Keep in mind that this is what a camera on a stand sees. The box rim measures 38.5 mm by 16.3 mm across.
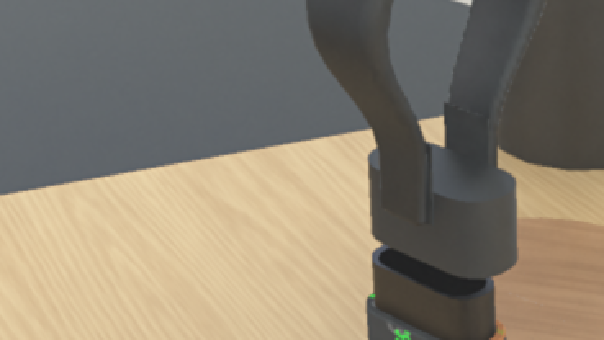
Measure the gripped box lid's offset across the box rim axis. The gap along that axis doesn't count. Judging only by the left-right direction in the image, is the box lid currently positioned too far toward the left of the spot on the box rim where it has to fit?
No

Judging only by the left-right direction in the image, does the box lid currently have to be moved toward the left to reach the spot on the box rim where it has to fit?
Yes
